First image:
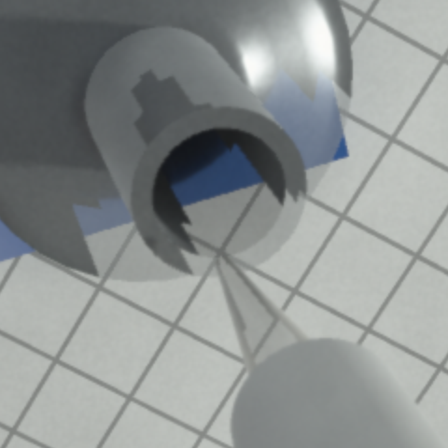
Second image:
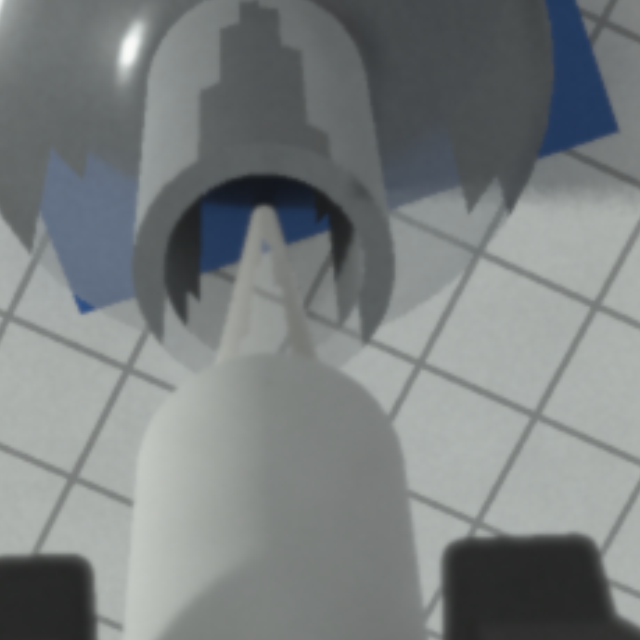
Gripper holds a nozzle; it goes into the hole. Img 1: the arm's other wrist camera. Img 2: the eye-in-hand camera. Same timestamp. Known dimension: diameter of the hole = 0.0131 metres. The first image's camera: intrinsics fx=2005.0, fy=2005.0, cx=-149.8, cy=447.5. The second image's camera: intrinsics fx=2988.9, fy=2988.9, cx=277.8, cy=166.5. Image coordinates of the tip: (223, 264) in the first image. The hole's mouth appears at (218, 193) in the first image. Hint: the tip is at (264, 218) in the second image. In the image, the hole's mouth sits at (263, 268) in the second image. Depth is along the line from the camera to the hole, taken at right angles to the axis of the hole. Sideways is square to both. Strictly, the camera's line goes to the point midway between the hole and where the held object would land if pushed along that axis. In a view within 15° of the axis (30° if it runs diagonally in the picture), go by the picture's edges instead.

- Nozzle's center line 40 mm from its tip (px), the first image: (315, 416)
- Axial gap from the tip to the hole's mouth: 5.7 mm
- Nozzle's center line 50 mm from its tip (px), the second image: (273, 557)
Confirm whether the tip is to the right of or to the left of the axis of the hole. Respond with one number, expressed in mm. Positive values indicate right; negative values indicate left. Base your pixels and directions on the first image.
-3.1
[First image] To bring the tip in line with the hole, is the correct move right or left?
Right
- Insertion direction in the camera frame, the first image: [0.00, -0.38, 0.92]
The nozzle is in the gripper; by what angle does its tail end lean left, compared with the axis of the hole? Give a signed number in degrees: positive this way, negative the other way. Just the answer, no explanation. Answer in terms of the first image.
-0.2
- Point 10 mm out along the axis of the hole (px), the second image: (265, 322)
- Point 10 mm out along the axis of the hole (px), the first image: (237, 221)
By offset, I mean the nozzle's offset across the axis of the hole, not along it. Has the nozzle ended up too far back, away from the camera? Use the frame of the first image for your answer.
Yes
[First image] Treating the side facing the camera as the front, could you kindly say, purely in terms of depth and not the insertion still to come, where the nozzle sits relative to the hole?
Behind it
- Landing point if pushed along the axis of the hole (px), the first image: (213, 246)
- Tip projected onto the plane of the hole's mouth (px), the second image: (263, 189)
